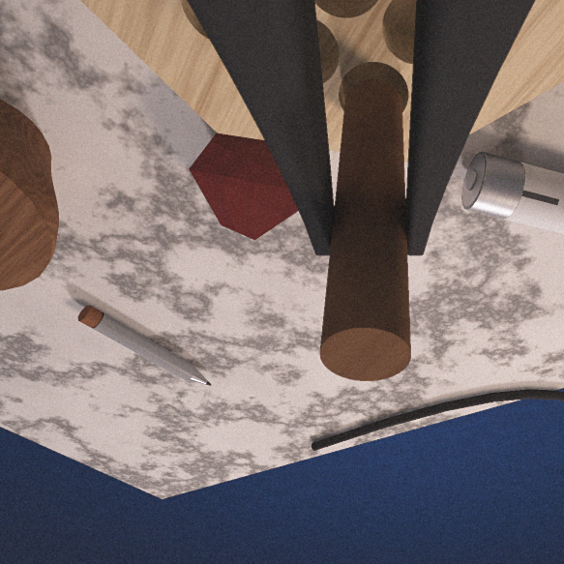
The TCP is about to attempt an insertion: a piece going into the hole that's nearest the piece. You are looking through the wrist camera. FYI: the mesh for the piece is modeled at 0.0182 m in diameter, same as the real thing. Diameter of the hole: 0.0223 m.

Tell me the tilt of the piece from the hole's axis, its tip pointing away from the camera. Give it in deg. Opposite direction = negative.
0.0
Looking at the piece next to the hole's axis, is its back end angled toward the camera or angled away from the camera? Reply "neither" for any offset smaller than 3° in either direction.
neither
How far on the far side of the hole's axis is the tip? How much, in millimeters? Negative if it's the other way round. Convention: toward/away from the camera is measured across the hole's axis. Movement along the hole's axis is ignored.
1.5
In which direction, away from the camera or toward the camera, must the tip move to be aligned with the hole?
Toward
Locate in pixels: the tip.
(373, 106)
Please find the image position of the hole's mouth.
(373, 95)
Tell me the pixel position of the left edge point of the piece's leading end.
(344, 105)
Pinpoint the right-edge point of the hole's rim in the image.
(408, 96)
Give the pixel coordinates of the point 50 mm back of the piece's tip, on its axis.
(370, 208)
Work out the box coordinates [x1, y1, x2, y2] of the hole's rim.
[338, 61, 408, 126]
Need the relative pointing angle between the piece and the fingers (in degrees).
79.9°
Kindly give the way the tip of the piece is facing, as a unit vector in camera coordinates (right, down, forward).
[0.01, -0.74, 0.67]
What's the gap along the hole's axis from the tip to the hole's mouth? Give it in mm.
3.9 mm
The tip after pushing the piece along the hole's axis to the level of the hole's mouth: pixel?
(373, 100)
